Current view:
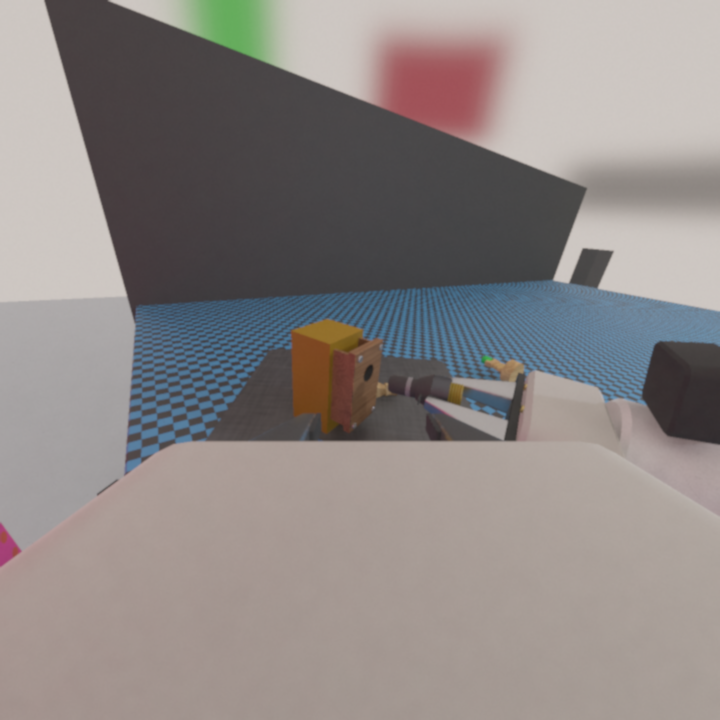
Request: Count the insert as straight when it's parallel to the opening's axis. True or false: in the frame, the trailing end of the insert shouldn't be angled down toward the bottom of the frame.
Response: False
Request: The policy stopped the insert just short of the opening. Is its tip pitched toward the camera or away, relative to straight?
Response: Its tip is pitched toward the camera.
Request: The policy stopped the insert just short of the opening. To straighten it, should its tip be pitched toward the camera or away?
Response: Its tip should be pitched away from the camera.
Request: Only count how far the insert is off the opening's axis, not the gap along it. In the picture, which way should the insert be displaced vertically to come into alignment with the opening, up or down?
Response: Up
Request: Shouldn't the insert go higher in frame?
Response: Yes
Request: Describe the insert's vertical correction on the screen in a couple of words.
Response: Move it up
